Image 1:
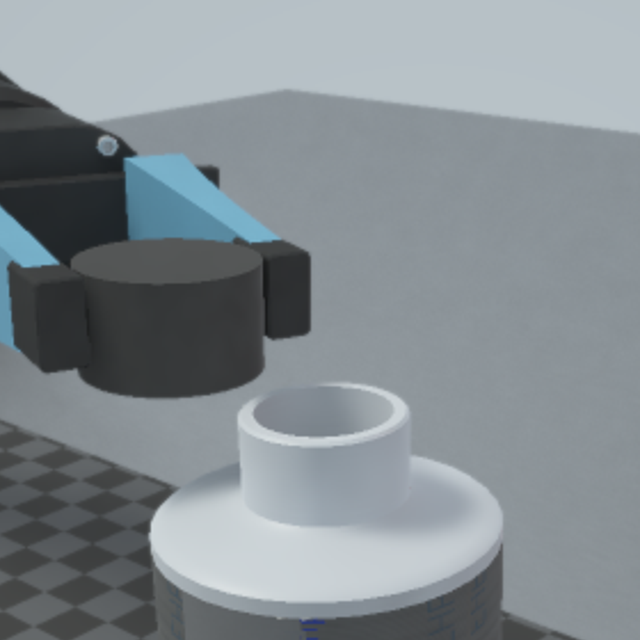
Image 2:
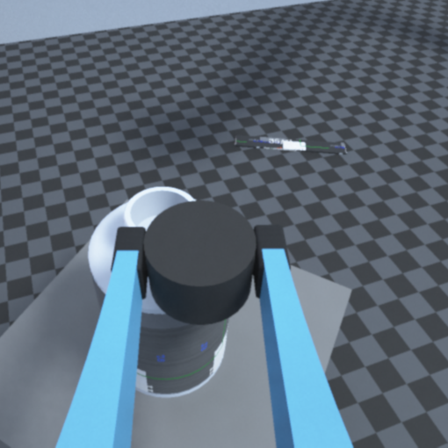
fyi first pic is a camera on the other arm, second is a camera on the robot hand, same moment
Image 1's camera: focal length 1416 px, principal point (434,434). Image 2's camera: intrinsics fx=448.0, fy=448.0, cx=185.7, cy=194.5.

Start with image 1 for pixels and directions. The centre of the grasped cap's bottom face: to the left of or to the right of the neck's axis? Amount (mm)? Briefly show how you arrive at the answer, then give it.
Lower end at (172,368), neck at (323,410)
Gap along the axis ≈ 0.8 mm
Pushed straight on, it lands at (172,372)
Its miss has a component of 148.4 px to the left
Scale that way ≈ 5.34 px/mm
Offset = 148.4 / 5.34 = 27.8 mm
Final answer: left, 27.8 mm

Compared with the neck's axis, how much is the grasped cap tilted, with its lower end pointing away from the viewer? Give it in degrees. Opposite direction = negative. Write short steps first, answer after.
If it were straight, the grasped cap would be seen about 71° from end-on
It's seen about 72° from end-on
Its tail end leans 72 - 71 = 1° away from the viewer, so its lower end points toward the viewer
Final answer: -1

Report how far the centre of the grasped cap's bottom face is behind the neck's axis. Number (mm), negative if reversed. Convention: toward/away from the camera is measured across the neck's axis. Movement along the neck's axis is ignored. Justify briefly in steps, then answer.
Image 1: lower end at (172,368), neck at (323,410)
Image 2: lower end at (200,279), neck at (161,211)
Let g be the gap along the axis, d the offset away from image 1's camera, and s the offset to the right in image 1
s ≈ -27.8 mm
In image 1 it looks 9.3 mm out along the axis: 0.93 g + 0.36 d + 0.02 s = 9.3
In image 2 it looks -24.8 mm out along the axis: 0.7 g - 0.63 d + 0.33 s = -24.8
Solving: g = 0.7 mm, d = 25.6 mm
Final answer: 25.6
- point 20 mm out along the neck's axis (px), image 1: (319,305)
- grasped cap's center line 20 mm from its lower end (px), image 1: (167,268)
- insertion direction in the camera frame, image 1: [0.01, 0.93, 0.38]
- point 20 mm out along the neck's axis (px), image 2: (159,174)
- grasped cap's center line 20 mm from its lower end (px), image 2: (199,243)
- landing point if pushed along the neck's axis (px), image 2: (200,281)

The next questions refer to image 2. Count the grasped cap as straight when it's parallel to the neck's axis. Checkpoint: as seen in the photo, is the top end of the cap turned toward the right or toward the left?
left

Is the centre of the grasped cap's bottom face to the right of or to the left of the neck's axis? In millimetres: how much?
right, 14.6 mm

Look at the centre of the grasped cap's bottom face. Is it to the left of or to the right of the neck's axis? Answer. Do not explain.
right

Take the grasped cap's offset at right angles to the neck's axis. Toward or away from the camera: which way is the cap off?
Toward the camera
